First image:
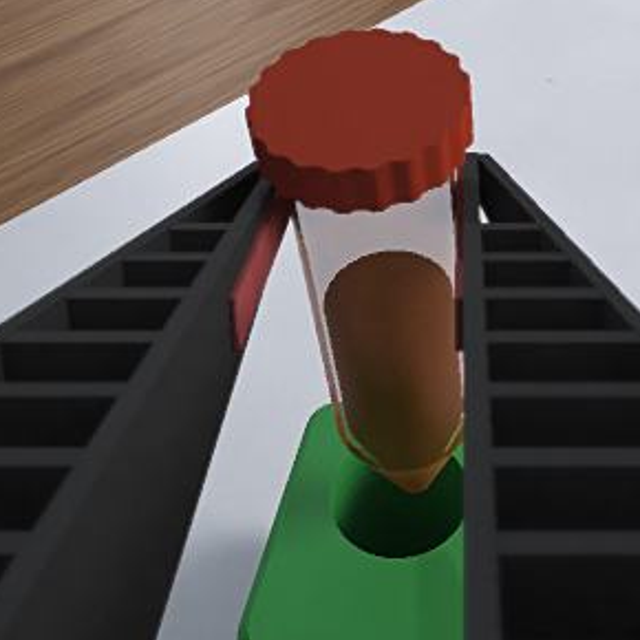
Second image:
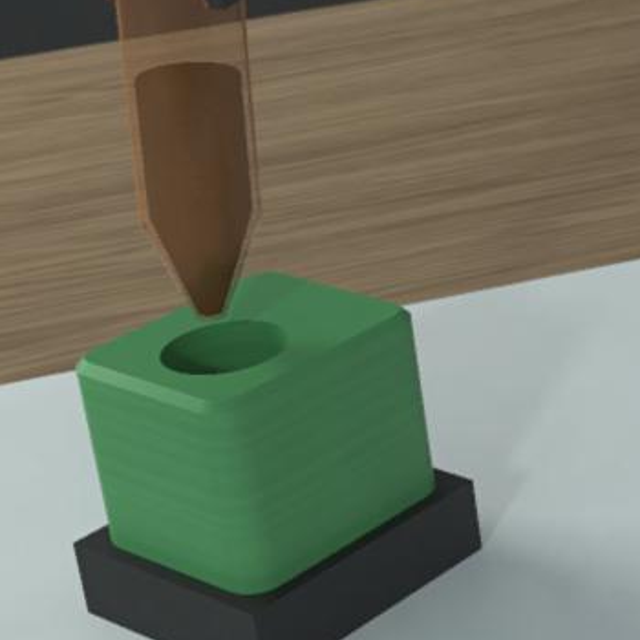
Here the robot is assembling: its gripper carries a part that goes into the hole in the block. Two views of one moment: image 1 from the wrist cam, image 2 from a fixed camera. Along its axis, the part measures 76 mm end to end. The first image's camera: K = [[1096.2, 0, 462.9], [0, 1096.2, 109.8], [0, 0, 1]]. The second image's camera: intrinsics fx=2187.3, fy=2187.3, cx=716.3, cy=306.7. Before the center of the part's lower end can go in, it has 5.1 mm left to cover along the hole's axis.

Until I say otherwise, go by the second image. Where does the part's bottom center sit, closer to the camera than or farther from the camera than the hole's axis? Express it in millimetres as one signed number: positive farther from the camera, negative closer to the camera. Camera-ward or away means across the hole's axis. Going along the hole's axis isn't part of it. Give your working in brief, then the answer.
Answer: The second image: bottom at (210, 315), hole at (224, 347)
The first image: bottom at (415, 478), hole at (399, 494)
Let g be the gap along the axis, d the offset away from the second image's camera, and s the offset to the right in the second image
s ≈ -1.4 mm
In the second image it looks 5.6 mm out along the axis: 0.92 g + 0.39 d = 5.6
In the first image it looks 2.1 mm out along the axis: 0.56 g - 0.65 d - 0.51 s = 2.1
Solving: g = 5.1 mm, d = 2.3 mm
=> 2.3
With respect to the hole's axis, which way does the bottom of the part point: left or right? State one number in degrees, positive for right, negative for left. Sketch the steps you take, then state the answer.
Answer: Bottom at (210, 315)
50 mm back along its center line: (183, 28)
If it were straight, that would be at (159, 31)
The difference has a component of 24.0 px right
At about 6.39 px/mm, that's 24.0 / 6.39 = 3.8 mm
Its rear end leans asin(3.8 / 50) = 4° that way, so its bottom points left
=> -4
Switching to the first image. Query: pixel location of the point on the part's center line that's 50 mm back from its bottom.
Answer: (382, 256)
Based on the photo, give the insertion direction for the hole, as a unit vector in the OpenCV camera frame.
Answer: [0.00, 0.80, 0.60]
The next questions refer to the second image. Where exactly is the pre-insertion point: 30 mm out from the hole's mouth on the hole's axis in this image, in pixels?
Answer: (195, 181)
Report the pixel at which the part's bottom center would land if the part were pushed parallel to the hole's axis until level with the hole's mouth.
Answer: (215, 343)
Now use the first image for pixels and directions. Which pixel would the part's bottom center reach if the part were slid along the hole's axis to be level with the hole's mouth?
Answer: (416, 498)
